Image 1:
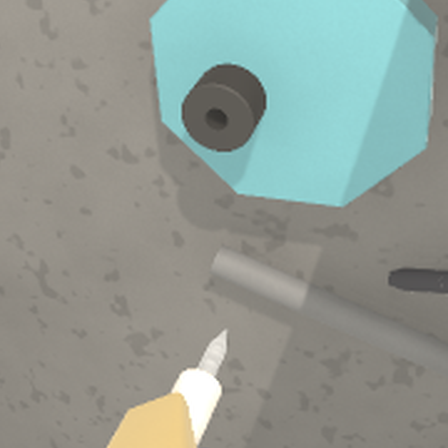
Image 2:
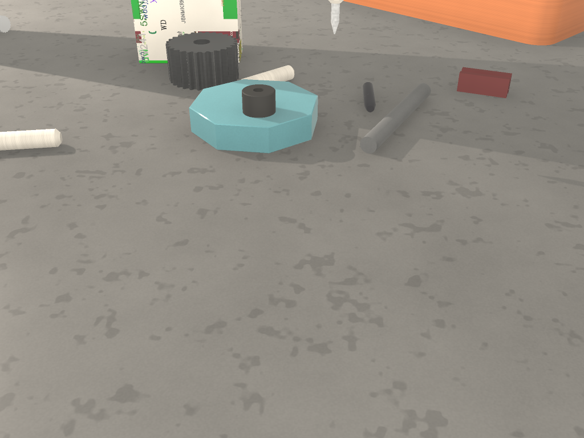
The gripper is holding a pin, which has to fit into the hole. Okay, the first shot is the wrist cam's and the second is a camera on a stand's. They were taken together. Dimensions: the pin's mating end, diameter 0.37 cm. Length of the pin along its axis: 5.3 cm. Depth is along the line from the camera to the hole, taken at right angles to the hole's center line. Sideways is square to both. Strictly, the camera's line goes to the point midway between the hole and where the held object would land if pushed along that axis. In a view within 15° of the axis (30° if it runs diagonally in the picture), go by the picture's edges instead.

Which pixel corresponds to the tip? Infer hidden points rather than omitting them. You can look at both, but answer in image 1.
[225, 330]
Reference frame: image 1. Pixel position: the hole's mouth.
[216, 119]
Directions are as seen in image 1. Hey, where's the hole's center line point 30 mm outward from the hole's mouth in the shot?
[164, 196]
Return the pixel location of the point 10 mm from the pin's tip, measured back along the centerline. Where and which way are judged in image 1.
[210, 364]
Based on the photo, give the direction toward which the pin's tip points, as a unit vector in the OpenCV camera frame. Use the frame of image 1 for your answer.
[0.36, -0.54, 0.76]
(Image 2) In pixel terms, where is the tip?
[334, 34]
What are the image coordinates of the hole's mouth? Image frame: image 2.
[258, 89]
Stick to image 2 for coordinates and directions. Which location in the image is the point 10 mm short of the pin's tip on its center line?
[335, 11]
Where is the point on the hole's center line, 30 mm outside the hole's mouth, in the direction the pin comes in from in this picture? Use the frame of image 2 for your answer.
[256, 25]
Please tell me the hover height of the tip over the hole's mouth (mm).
25.5
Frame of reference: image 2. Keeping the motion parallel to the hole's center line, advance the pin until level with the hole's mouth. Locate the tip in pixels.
[332, 87]
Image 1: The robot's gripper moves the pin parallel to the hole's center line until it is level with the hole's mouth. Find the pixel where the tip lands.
[259, 256]
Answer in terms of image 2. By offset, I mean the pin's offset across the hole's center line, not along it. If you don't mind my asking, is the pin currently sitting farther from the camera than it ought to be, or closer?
farther
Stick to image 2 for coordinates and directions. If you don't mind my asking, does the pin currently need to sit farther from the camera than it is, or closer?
closer
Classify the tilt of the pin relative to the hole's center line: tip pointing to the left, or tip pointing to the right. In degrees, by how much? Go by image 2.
0°
